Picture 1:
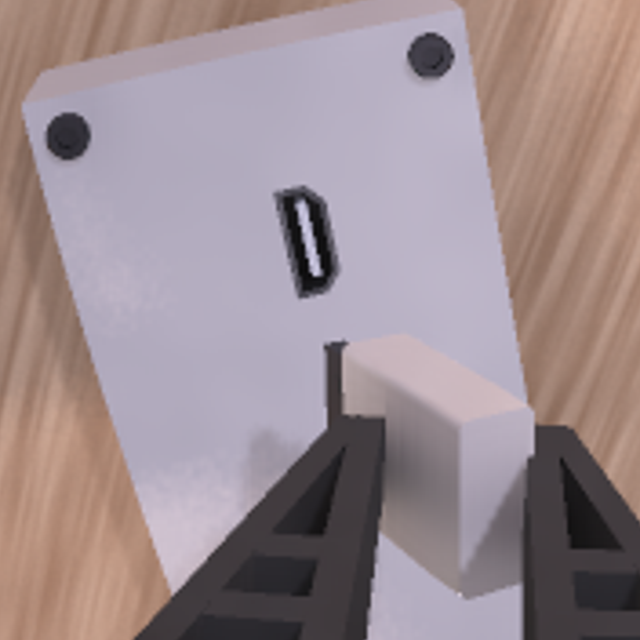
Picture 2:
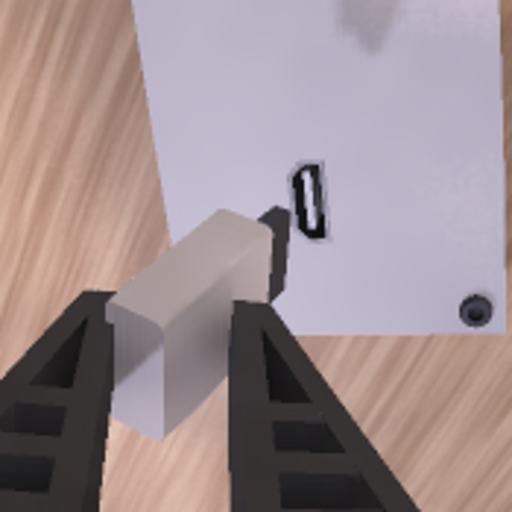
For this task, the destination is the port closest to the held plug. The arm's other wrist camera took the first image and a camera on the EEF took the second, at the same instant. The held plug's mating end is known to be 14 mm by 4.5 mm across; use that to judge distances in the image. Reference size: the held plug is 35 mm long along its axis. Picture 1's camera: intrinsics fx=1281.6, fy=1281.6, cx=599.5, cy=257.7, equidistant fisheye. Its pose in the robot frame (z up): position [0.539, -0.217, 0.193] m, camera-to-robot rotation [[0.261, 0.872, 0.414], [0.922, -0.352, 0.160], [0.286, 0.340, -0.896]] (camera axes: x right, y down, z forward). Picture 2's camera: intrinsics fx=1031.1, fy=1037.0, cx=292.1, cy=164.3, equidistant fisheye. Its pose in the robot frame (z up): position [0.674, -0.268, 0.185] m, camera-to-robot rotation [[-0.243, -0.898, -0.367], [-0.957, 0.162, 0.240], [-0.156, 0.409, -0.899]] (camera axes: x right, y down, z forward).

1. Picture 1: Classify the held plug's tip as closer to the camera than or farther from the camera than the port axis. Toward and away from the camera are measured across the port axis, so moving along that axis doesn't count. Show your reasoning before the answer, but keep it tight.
Picture 1: leading end at (341, 395), port at (309, 241)
Picture 2: leading end at (275, 245), port at (308, 202)
Let g be the gap along the axis, d the offset away from picture 1's camera, and s the offset to the right in picture 1
s ≈ -0.5 mm
In picture 1 it looks 18.9 mm out along the axis: 0.34 g + 0.94 d = 18.9
In picture 2 it looks 7.5 mm out along the axis: 0.46 g - 0.82 d + 0.33 s = 7.5
Solving: g = 31.9 mm, d = 8.6 mm
Answer: farther
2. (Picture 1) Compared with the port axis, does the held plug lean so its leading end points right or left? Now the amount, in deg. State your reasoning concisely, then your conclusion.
Leading end at (341, 395)
30 mm back along its center line: (472, 488)
If it were straight, that would be at (374, 525)
The difference has a component of 104.9 px right
At about 9.87 px/mm, that's 104.9 / 9.87 = 10.6 mm
Its back end leans asin(10.6 / 30) = 21° that way, so its leading end points left
Answer: 21° left
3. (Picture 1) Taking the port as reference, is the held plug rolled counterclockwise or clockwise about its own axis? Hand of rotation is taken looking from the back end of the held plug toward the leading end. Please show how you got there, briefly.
Across its leading end, its midline runs from (340, 340) to (343, 448)
Matched to the port, that would run from (329, 343) to (354, 444)
So it's rolled about 12° clockwise
Answer: clockwise
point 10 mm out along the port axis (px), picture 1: (315, 266)
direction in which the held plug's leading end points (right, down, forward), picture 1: [-0.60, -0.23, 0.76]
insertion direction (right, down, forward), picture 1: [-0.29, -0.34, 0.90]
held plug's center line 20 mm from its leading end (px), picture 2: (200, 314)
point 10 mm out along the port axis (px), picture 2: (300, 229)
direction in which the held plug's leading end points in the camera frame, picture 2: [0.49, -0.40, 0.77]
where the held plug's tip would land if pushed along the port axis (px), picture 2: (306, 158)
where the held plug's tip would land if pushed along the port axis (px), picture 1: (318, 297)
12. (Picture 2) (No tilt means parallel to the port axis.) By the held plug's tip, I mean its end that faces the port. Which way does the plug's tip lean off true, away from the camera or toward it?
Toward
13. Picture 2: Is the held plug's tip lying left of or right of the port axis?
left
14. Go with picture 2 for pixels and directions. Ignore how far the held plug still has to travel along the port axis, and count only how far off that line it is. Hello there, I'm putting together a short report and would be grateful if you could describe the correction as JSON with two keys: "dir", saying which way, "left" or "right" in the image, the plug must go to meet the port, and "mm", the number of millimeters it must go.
{"dir": "right", "mm": 2.9}
